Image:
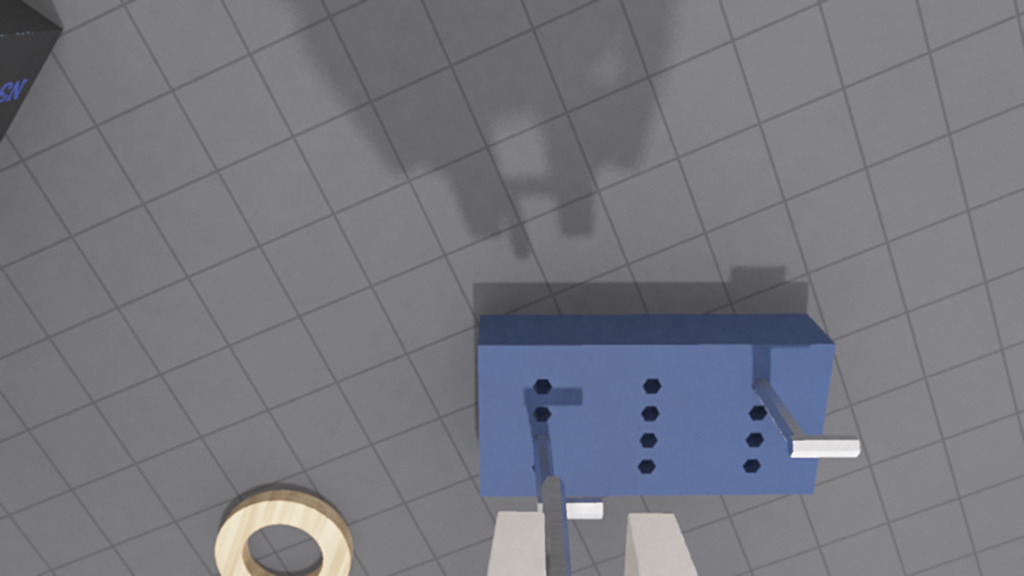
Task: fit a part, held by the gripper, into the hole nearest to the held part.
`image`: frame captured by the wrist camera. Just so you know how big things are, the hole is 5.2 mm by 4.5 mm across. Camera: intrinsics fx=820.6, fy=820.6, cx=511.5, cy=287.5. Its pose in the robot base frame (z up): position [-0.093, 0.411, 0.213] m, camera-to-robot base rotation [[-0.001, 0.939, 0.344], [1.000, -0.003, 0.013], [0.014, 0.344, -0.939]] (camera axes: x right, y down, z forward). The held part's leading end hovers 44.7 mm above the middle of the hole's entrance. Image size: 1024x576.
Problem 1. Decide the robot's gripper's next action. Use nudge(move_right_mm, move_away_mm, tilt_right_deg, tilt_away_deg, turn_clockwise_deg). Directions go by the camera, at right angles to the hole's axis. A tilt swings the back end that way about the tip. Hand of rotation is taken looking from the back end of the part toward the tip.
nudge(-0.1, -0.1, 2, 2, 0)
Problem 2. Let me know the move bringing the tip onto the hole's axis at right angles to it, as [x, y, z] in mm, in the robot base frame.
[0.0, -0.1, 0.0]
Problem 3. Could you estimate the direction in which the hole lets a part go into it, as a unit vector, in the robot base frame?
[0.00, 0.00, -1.00]
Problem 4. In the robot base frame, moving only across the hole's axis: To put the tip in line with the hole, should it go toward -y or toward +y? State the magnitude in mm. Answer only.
-y, 0.1 mm
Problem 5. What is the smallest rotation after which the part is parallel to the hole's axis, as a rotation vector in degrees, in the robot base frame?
[-2, 2, 0]
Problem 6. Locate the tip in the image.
(553, 484)
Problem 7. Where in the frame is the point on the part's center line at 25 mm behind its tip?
(557, 559)
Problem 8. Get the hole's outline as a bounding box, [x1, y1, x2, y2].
[533, 379, 551, 394]
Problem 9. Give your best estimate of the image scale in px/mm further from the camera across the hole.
3.4
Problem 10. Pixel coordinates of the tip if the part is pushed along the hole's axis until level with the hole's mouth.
(543, 387)
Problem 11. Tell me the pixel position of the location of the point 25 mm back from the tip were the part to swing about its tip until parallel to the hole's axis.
(561, 562)
